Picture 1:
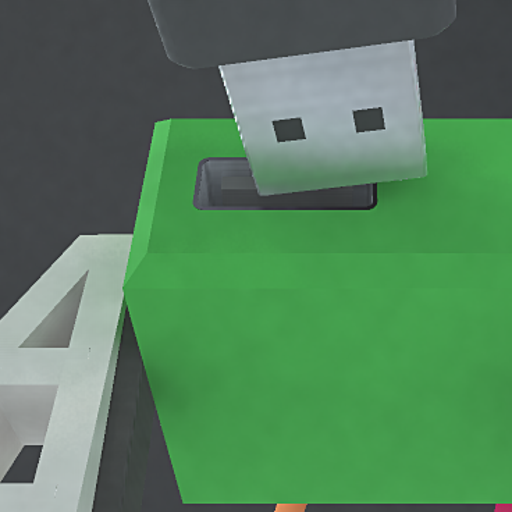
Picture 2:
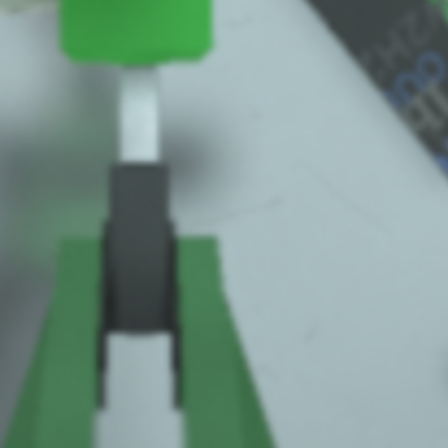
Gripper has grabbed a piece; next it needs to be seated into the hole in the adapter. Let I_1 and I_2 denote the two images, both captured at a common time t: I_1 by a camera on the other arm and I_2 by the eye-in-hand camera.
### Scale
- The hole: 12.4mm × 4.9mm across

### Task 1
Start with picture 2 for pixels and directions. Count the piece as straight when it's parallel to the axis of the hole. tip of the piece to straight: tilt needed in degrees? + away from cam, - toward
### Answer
-9°
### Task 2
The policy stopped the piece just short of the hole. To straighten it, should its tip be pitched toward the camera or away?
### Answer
Its tip should be pitched toward the camera.
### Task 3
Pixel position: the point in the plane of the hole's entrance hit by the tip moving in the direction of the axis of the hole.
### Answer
[139, 64]
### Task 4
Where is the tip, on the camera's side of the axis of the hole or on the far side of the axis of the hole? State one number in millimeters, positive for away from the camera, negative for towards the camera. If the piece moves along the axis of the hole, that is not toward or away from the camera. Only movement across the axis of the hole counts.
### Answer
4.1
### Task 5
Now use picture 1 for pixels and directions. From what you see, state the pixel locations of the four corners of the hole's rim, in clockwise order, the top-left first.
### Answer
[203, 160], [371, 160], [372, 206], [196, 206]
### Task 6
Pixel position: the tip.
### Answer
[342, 167]
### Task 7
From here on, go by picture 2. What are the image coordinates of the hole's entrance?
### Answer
[135, 64]
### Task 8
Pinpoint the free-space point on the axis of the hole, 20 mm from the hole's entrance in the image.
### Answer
[134, 223]
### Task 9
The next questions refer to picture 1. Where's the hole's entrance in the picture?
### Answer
[286, 183]
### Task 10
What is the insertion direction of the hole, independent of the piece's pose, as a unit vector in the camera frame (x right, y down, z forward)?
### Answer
[0.00, 0.62, 0.78]
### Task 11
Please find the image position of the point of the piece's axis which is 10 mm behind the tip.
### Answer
[317, 48]
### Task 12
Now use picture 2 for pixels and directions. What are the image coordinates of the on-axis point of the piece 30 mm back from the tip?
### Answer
[139, 306]
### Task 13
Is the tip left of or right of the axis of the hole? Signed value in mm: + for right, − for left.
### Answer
0.5
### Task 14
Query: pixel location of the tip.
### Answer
[139, 72]
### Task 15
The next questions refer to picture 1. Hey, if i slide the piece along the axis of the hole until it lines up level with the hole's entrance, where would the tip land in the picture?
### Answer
[342, 178]
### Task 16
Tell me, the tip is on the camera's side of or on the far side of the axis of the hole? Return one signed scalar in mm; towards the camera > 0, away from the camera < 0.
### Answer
-0.3
